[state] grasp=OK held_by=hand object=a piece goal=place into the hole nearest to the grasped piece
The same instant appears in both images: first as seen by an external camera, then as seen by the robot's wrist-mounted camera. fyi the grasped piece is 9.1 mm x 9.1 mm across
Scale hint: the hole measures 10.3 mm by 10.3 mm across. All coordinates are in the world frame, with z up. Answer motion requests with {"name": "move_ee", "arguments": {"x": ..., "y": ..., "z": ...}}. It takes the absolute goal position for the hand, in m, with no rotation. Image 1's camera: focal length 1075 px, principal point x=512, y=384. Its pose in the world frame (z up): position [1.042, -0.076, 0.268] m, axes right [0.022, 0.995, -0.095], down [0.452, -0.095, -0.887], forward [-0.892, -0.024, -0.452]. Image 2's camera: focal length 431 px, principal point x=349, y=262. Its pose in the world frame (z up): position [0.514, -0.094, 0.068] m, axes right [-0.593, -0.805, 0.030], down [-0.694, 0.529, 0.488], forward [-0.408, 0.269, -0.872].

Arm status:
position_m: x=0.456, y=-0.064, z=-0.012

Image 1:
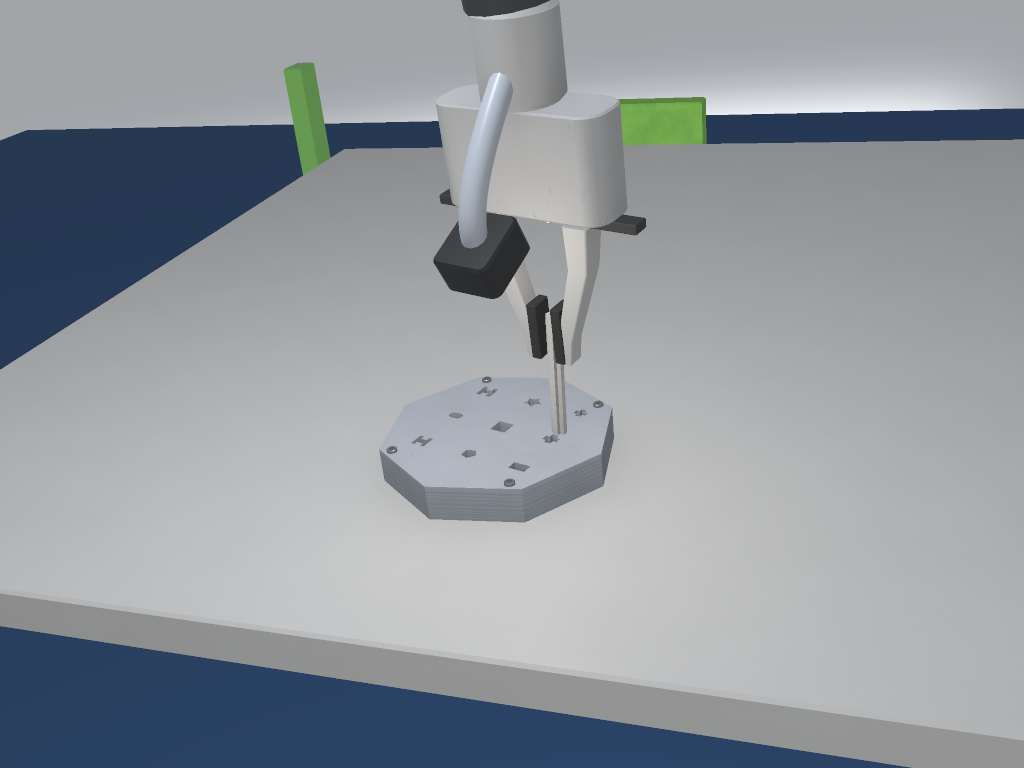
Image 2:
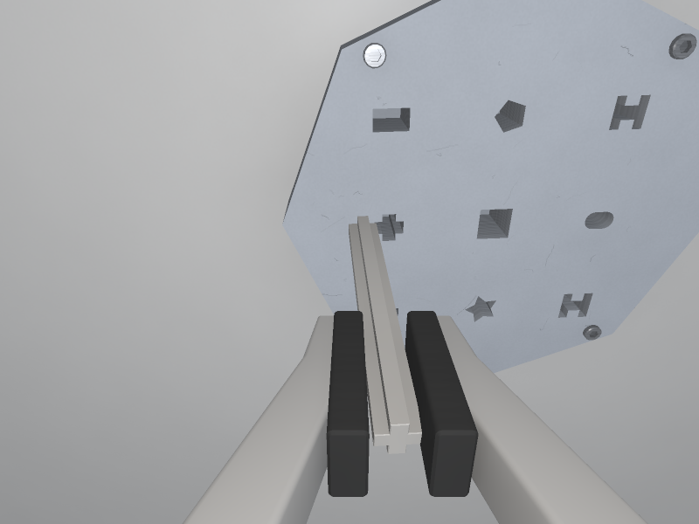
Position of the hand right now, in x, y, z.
x=0.456, y=-0.064, z=-0.012
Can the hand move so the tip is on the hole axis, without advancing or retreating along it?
{"name": "move_ee", "arguments": {"x": 0.446, "y": -0.069, "z": -0.012}}
